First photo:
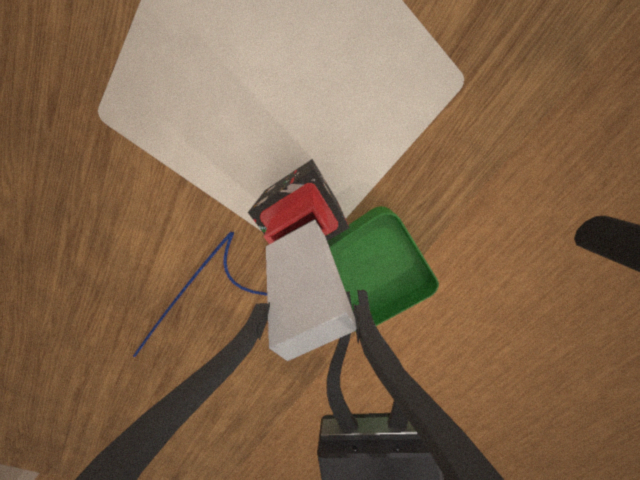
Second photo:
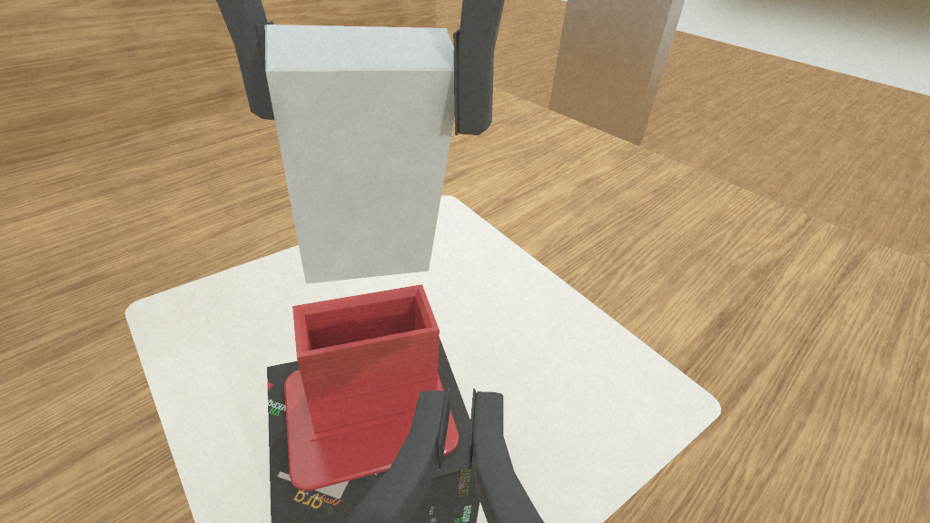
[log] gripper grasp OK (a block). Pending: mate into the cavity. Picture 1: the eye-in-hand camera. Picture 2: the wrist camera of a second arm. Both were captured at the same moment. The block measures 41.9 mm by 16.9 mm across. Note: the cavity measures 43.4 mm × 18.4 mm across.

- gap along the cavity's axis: 25.5 mm
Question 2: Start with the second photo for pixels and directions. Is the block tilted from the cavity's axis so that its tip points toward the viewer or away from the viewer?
away
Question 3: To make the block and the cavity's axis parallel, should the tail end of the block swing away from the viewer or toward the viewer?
away
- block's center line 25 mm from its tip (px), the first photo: (299, 262)
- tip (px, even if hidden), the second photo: (366, 258)
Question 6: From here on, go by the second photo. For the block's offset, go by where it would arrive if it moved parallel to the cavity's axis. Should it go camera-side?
Yes.
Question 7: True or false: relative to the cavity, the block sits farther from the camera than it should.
True
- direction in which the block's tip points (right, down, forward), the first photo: [-0.17, -0.60, 0.78]
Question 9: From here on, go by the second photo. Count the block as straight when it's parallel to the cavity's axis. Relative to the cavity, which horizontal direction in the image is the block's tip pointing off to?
Left
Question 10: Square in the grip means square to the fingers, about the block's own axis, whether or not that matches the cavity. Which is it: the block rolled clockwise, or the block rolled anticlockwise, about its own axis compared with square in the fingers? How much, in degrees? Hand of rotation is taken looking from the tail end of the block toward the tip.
anticlockwise, 25.4 deg
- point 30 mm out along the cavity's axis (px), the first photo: (294, 248)
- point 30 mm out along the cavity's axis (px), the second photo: (359, 256)
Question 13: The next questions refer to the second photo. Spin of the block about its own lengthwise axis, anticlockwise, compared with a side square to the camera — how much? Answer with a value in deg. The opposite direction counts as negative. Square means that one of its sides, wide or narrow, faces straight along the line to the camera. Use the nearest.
6.1
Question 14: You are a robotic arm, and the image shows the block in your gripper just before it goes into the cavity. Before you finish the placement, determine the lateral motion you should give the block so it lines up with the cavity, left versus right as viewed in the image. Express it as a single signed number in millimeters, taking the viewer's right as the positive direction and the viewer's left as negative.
-2.4 mm
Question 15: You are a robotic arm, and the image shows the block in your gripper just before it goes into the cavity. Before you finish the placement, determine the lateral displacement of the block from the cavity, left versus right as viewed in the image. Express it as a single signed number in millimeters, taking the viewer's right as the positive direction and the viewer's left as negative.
+2.4 mm
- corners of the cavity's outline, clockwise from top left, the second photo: (304, 311), (415, 292), (426, 324), (307, 346)
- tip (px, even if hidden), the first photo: (295, 240)
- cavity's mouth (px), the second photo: (364, 317)
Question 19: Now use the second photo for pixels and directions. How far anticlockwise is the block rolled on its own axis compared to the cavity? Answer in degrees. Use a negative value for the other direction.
-3.2
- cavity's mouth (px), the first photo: (296, 233)
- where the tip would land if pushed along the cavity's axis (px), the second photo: (370, 309)
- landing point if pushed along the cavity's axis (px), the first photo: (296, 228)
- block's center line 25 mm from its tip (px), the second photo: (365, 212)
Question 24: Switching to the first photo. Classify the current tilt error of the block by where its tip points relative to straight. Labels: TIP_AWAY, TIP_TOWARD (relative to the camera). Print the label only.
TIP_TOWARD
